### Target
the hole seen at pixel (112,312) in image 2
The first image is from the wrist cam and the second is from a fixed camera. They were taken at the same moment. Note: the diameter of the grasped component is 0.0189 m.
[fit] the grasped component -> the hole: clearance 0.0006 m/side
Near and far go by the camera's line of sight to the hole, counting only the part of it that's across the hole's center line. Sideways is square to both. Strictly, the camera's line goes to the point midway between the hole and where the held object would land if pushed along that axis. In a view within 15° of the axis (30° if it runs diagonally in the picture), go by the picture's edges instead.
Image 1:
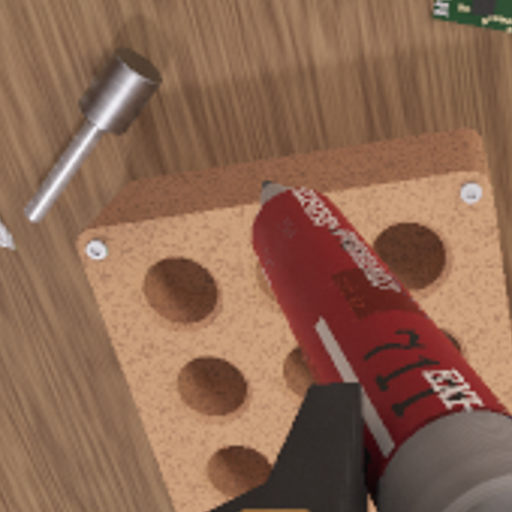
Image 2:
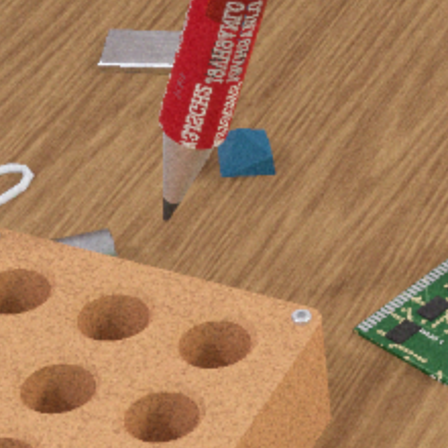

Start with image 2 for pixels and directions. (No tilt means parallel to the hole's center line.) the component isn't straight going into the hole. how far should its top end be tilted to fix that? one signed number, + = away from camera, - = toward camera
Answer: +11°
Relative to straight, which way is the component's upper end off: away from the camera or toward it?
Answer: Its upper end is off toward the camera.
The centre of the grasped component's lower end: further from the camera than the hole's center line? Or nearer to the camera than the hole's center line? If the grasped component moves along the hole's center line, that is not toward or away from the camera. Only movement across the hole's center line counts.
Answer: Further
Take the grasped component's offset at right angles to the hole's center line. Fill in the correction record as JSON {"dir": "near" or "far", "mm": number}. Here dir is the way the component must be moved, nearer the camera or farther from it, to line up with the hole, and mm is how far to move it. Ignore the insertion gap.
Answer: {"dir": "near", "mm": 23.9}
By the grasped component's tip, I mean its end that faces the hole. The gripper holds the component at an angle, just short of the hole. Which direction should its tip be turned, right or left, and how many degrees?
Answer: Right, 16 degrees
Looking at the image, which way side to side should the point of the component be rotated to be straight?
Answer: Right
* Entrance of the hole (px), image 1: [292, 277]
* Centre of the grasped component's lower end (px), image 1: [266, 184]
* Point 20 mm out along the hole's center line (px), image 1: [280, 312]
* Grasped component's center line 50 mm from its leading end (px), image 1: [310, 253]
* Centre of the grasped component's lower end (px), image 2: [166, 218]
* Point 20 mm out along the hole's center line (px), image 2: [102, 257]
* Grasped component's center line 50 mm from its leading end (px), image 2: [202, 93]
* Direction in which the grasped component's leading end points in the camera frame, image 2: [-0.34, 0.58, 0.74]
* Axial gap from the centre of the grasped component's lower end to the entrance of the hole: 11.5 mm
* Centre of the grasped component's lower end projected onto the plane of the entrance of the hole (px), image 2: [170, 250]
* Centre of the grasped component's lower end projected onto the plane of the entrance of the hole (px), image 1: [273, 168]
